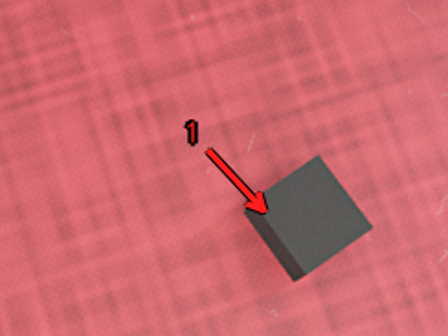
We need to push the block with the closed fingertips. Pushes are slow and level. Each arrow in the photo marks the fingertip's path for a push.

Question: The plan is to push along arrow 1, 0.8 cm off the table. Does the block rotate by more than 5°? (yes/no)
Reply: yes
